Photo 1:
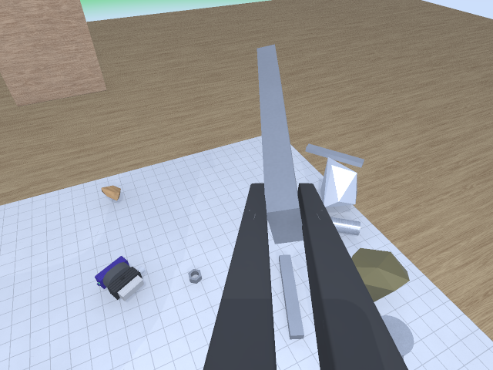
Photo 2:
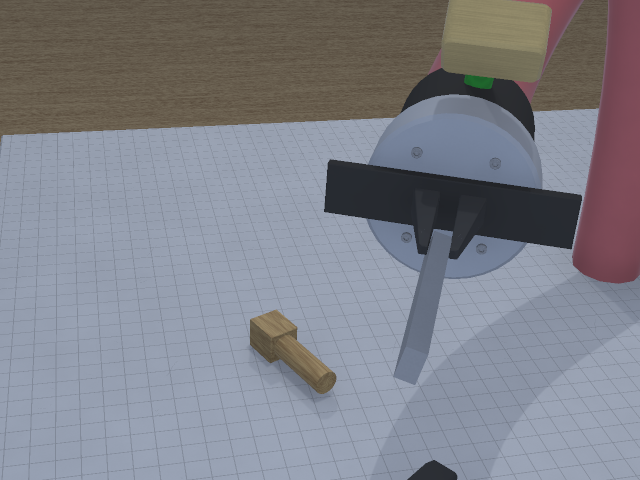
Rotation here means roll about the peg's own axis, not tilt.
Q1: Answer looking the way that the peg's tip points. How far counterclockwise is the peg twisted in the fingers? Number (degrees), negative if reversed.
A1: 13.0
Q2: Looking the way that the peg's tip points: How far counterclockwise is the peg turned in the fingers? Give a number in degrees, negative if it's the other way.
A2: 13.0
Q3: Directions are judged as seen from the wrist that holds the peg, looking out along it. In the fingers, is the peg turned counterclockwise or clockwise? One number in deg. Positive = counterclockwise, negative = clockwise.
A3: 13.0
